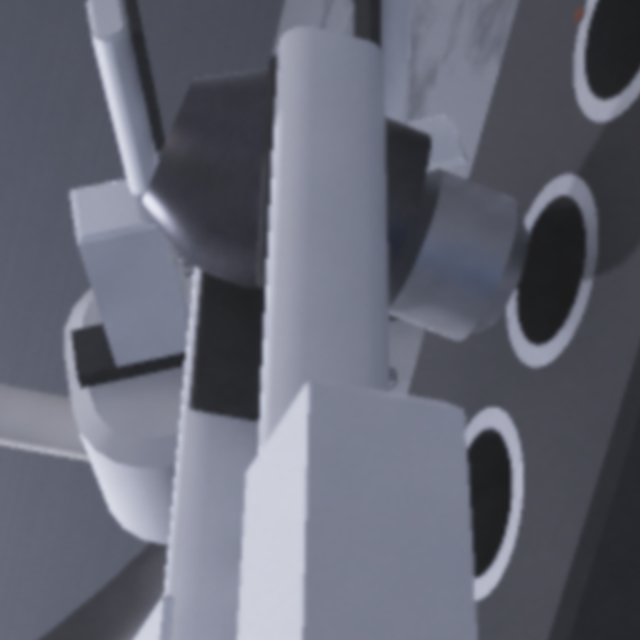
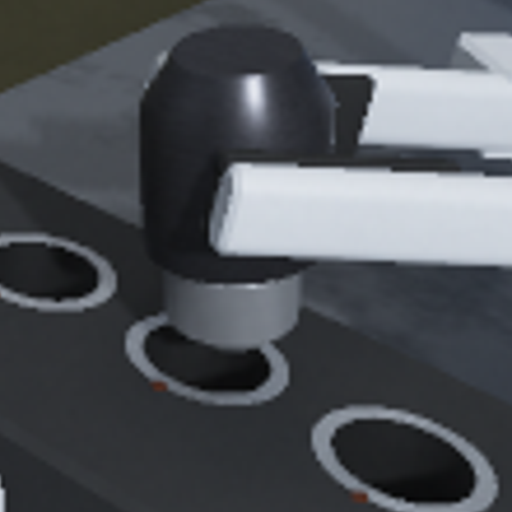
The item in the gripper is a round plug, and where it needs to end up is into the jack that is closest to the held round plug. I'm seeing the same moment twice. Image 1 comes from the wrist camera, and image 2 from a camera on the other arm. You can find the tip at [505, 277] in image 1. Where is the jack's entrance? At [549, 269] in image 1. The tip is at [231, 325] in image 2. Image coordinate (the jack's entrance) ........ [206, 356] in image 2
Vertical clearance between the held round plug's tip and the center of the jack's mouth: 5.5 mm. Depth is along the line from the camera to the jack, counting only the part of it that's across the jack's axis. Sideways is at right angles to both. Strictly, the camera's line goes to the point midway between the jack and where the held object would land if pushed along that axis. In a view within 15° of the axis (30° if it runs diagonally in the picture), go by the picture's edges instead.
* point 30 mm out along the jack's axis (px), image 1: [296, 214]
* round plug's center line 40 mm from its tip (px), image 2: [236, 50]
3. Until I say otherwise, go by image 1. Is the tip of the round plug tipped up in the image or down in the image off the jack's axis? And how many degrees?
down, 9°
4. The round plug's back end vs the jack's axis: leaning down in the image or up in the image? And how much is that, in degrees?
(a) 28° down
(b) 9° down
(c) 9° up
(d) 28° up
c
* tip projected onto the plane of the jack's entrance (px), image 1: [549, 286]
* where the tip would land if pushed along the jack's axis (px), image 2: [221, 359]
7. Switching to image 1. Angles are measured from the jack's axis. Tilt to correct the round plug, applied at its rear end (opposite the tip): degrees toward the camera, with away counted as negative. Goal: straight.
8°
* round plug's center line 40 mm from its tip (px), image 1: [167, 142]
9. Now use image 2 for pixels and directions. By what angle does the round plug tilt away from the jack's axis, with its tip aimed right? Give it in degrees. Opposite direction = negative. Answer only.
11
